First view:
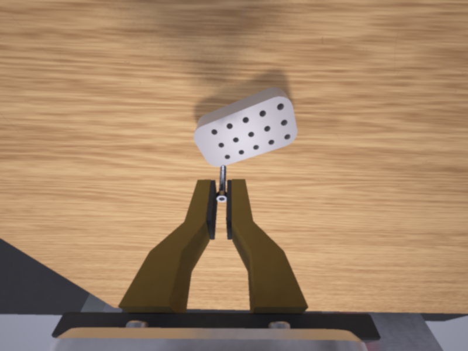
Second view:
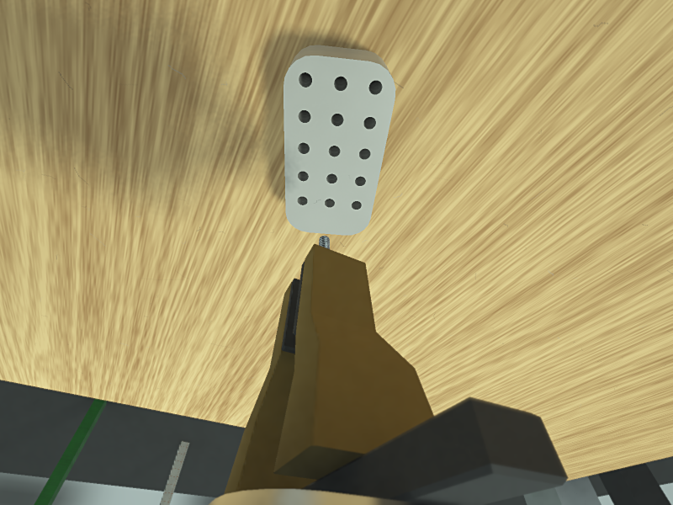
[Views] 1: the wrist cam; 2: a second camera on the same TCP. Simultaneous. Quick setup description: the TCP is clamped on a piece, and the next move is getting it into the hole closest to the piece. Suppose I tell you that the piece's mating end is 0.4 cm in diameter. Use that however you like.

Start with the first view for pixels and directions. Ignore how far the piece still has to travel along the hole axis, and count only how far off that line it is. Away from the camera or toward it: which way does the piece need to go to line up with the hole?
away
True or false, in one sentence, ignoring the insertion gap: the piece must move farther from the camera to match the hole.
True, it must move farther from the camera.
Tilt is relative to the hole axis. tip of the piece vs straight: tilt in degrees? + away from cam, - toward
-2°
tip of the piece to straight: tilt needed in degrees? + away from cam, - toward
+2°
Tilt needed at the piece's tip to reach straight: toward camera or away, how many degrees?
Away, 2°
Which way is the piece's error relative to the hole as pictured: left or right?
Right
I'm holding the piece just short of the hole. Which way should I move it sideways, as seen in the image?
Left.
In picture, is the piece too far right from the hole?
Yes
